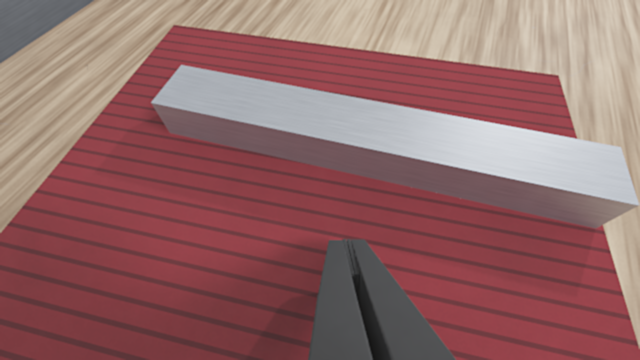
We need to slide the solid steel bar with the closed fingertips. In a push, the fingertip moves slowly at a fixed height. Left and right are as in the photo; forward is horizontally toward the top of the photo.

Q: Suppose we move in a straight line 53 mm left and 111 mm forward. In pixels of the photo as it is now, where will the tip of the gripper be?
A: [247, 71]

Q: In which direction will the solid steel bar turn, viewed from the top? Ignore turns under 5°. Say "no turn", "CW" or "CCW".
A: CW
